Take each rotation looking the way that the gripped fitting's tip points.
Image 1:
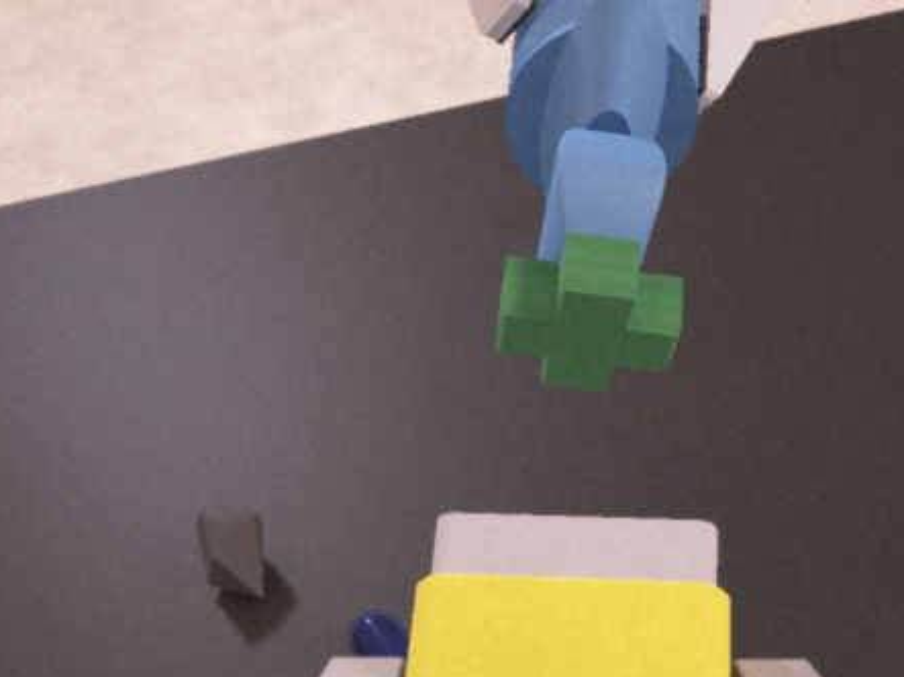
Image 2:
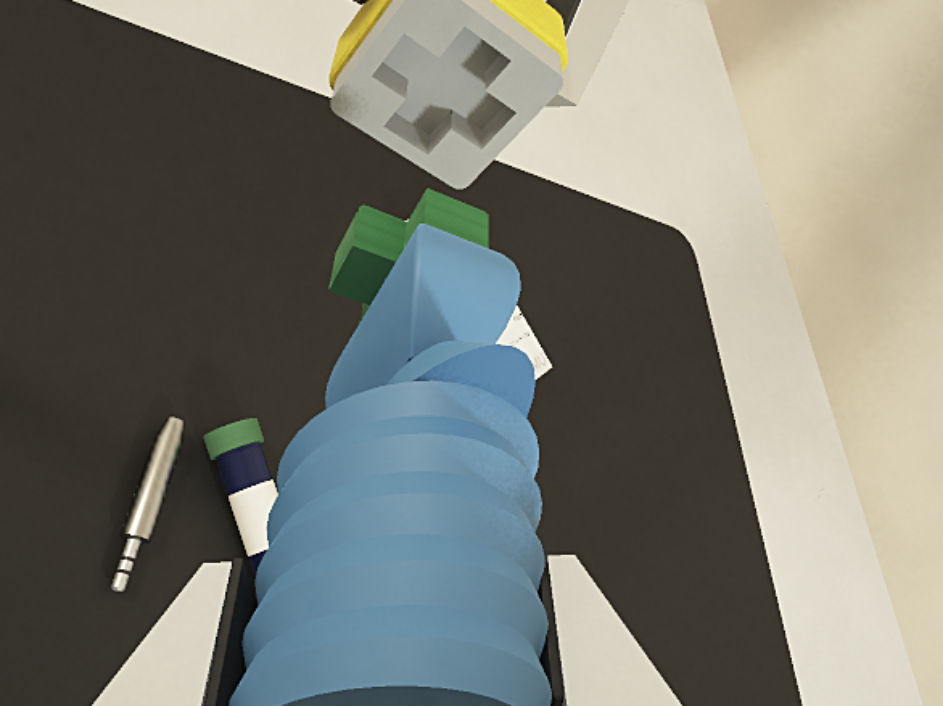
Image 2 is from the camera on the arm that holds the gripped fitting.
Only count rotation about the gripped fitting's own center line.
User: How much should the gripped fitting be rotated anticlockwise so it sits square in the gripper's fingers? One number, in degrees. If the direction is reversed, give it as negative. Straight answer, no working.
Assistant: 26
